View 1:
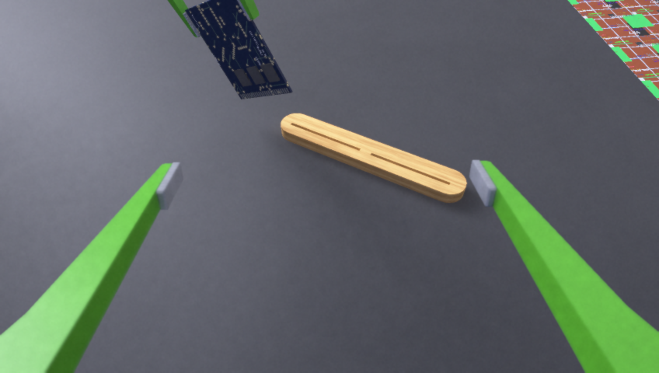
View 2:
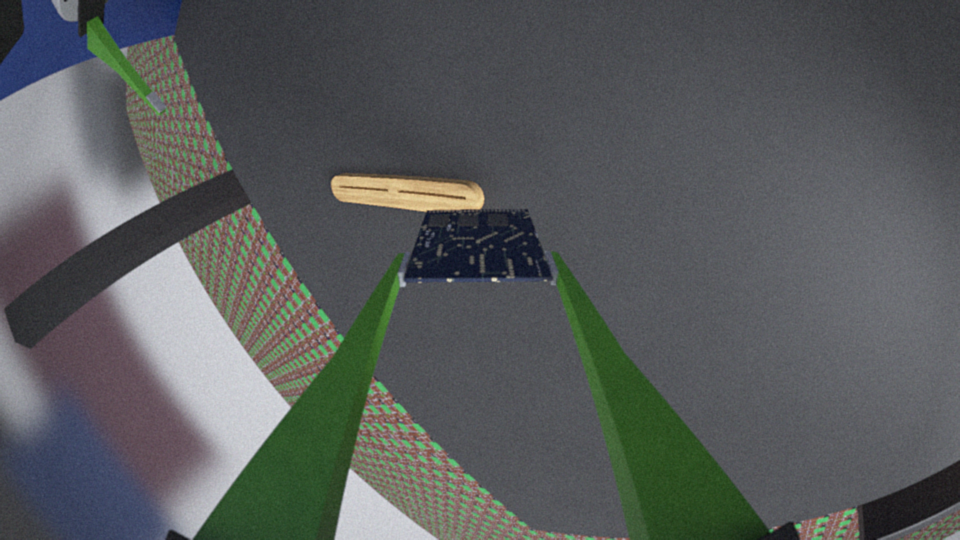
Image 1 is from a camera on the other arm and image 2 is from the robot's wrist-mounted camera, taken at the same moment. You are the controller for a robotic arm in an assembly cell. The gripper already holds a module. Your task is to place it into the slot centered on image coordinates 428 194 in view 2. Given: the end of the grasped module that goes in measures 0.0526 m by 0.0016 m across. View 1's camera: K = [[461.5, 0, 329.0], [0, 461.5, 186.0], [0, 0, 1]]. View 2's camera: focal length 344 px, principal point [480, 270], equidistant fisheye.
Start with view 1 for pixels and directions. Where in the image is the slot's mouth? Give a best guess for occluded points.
[324, 136]

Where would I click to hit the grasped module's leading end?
[265, 95]

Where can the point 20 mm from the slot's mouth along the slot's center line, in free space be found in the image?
[323, 113]

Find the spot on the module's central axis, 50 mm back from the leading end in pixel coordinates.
[224, 26]

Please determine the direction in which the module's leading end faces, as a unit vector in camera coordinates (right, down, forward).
[0.43, 0.74, 0.52]

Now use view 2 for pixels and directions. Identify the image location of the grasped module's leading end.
[477, 210]

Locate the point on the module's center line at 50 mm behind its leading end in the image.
[477, 256]

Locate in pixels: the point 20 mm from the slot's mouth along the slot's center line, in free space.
[409, 205]

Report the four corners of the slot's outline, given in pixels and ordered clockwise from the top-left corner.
[396, 189], [465, 196], [465, 199], [397, 192]

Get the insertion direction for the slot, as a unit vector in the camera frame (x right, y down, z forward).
[0.46, -0.48, 0.75]

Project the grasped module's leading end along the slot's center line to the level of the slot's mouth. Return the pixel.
[492, 199]

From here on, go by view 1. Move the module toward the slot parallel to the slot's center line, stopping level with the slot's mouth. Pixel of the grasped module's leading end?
[268, 116]

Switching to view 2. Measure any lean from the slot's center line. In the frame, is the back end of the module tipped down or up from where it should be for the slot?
down

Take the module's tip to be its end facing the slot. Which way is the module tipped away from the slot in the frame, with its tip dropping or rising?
rising

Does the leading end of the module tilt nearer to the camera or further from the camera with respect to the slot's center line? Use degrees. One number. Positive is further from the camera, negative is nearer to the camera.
24

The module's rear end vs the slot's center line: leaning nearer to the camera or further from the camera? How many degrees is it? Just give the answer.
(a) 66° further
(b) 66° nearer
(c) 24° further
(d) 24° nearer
d

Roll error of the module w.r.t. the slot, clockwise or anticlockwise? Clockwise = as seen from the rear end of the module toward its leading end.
clockwise

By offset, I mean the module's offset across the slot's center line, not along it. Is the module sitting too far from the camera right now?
No
